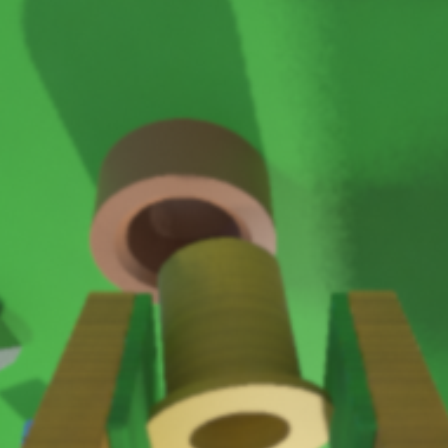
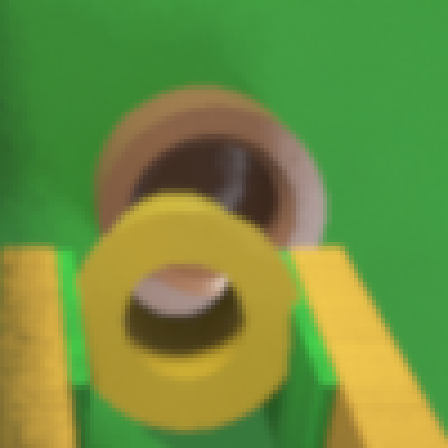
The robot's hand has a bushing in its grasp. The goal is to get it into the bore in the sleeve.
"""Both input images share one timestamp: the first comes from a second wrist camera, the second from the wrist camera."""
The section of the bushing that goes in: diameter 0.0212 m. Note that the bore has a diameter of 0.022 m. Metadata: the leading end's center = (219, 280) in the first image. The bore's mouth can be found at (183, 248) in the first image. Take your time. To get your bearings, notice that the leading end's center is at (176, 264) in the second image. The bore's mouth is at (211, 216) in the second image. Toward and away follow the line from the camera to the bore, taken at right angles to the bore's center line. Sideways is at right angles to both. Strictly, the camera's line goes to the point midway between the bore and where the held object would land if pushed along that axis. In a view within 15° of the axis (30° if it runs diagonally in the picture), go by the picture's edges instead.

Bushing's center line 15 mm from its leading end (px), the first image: (229, 354)
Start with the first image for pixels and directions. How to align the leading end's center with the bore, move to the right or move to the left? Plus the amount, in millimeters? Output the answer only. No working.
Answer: 6 mm left
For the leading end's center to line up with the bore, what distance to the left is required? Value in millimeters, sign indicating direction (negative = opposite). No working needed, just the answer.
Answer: 6
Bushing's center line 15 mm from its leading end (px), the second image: (180, 291)
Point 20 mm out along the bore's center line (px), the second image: (231, 254)
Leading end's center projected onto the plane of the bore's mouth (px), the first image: (218, 231)
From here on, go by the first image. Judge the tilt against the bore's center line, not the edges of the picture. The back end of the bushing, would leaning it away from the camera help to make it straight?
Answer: No
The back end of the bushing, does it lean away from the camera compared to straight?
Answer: Yes
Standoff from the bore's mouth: 12 mm
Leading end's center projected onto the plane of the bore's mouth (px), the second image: (167, 241)
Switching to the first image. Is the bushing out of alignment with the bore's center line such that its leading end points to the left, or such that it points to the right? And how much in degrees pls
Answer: 5° left
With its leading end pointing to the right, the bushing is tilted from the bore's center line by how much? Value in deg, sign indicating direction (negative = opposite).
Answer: -5
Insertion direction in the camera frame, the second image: [0.04, -0.29, 0.96]
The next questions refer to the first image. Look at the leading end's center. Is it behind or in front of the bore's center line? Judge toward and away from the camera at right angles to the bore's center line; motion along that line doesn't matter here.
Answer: In front
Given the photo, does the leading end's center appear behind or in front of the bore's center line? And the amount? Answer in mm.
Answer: 4 mm in front
